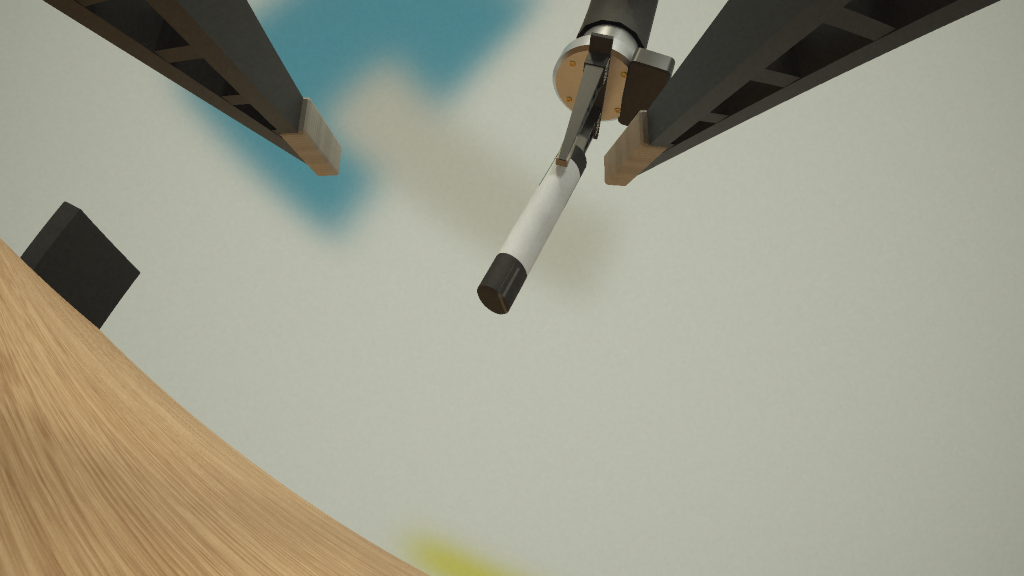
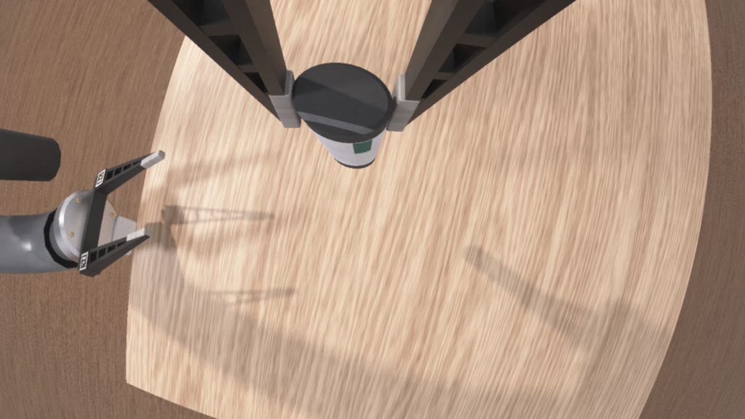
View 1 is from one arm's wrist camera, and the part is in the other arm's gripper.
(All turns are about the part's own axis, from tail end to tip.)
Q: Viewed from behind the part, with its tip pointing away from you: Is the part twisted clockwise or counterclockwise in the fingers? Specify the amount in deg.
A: 13 degrees clockwise
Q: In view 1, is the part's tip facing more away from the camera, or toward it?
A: Toward
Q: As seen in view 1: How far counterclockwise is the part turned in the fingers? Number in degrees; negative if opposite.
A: 13
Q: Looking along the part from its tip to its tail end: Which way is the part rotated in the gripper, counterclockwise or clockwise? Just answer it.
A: Counterclockwise
